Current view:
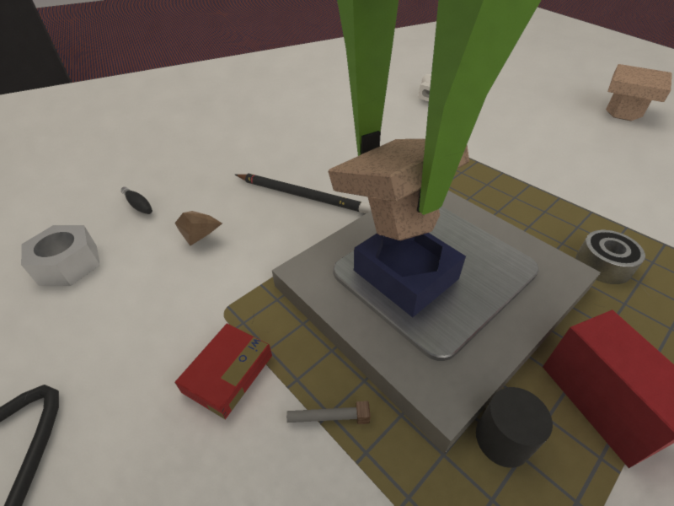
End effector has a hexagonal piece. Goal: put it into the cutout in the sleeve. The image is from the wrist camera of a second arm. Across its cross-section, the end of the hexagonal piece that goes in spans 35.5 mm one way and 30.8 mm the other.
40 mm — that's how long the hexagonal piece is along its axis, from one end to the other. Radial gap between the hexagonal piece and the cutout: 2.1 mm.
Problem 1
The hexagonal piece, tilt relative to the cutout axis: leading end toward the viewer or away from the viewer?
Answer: Toward
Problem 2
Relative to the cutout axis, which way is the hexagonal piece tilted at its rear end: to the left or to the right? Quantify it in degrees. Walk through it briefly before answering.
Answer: Leading end at (408, 226)
30 mm back along its center line: (397, 173)
If it were straight, that would be at (415, 180)
The difference has a component of 19.2 px to the left
At about 2.01 px/mm, that's 19.2 / 2.01 = 9.6 mm
Its rear end leans asin(9.6 / 30) = 19° that way, so its leading end points to the right
Final answer: 19 degrees left
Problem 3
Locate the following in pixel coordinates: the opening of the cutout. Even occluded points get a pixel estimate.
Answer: (409, 251)
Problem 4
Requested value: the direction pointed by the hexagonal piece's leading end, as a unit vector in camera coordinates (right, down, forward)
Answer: [0.27, 0.87, 0.42]
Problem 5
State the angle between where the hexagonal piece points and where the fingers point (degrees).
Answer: 24
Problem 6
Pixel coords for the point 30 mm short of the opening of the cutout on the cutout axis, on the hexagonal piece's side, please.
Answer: (415, 210)
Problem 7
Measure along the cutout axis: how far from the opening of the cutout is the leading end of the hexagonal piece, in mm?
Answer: 17.9 mm
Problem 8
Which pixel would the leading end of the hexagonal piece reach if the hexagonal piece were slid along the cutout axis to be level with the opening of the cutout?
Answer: (405, 249)
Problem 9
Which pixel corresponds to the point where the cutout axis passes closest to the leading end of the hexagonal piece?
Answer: (413, 228)
